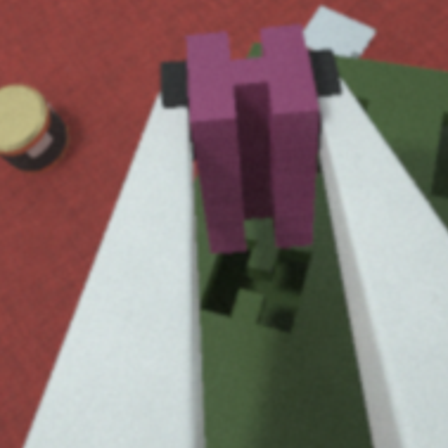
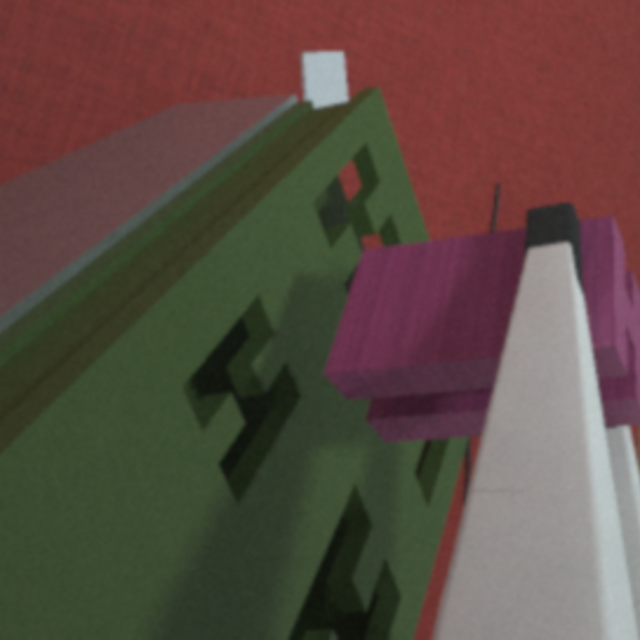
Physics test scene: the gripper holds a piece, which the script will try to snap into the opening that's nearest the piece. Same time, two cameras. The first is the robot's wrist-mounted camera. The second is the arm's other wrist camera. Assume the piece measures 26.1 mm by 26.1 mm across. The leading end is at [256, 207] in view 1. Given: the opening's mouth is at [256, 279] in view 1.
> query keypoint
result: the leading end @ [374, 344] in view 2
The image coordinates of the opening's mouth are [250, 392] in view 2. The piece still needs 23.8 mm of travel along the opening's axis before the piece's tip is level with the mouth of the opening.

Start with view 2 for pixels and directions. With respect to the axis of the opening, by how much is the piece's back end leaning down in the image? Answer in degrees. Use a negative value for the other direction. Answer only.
1
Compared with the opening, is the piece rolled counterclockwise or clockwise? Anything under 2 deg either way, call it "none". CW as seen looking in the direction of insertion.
counterclockwise
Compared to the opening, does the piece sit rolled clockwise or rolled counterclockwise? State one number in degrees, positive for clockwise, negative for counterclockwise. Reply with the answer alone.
-21
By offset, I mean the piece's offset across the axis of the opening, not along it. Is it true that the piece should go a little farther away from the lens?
No
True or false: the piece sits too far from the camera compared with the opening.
True
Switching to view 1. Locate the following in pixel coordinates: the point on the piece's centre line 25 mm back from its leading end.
[253, 148]
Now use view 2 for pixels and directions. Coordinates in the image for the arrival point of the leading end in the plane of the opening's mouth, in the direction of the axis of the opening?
[266, 359]
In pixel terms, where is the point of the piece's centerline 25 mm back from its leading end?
[493, 332]
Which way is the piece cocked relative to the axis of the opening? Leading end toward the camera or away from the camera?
away
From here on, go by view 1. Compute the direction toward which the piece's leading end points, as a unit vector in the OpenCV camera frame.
[0.10, 0.64, 0.76]
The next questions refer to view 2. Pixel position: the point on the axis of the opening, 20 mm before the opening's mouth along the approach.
[344, 381]
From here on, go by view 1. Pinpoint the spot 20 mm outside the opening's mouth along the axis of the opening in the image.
[254, 239]
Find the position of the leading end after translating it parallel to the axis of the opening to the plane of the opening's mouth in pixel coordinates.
[258, 256]
